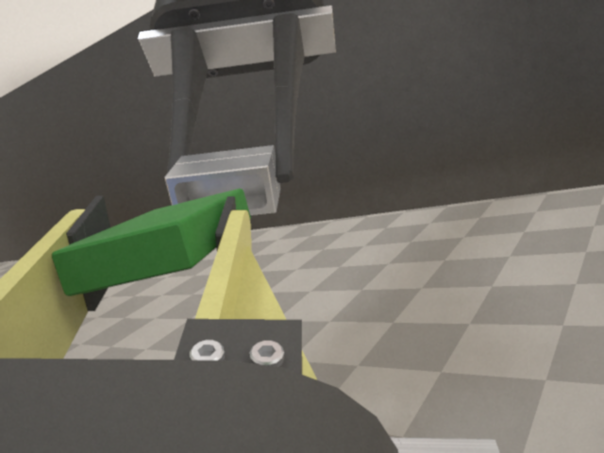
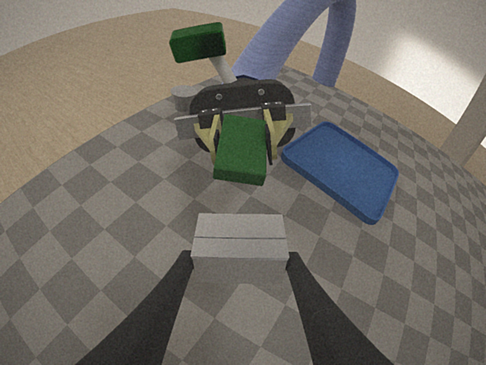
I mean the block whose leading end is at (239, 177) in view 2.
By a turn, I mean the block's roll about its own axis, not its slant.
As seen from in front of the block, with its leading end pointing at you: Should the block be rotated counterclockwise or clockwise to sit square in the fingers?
Counterclockwise
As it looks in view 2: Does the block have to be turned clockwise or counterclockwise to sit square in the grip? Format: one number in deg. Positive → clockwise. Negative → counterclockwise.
-15
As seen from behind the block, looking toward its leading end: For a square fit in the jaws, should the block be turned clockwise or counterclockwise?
Clockwise
